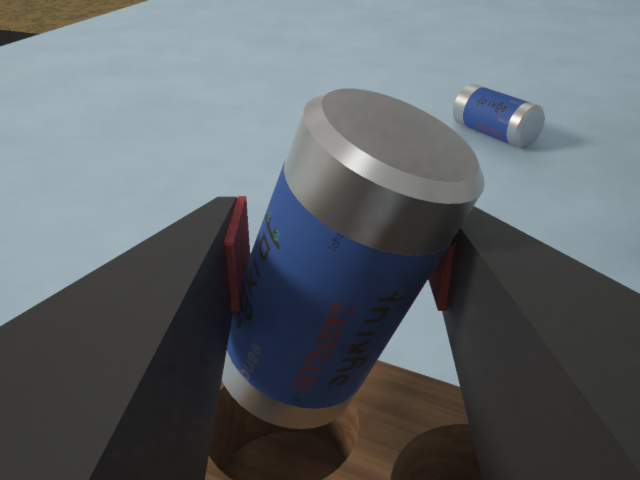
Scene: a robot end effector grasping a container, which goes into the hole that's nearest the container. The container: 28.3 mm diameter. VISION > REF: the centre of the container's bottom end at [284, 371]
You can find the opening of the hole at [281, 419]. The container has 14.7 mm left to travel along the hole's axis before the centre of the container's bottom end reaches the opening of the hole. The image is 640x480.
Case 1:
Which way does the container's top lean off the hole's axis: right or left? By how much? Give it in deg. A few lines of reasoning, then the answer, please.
Lower end at [284, 371]
50 mm back along its center line: [386, 162]
If it were straight, that would be at [272, 135]
The difference has a component of 110.2 px right
At about 6.67 px/mm, that's 110.2 / 6.67 = 16.5 mm
Its top leans asin(16.5 / 50) = 19° that way, so its lower end points left
=> 19 deg right

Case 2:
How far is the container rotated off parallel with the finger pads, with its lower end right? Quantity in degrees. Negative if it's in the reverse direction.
-20

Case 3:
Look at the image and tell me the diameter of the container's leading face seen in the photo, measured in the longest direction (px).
122

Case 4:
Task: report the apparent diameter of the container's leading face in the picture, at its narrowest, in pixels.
93

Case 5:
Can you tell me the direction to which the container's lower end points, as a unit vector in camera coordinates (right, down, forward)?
[-0.34, 0.75, 0.57]

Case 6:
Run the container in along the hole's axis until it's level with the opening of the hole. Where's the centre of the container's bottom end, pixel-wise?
[286, 419]
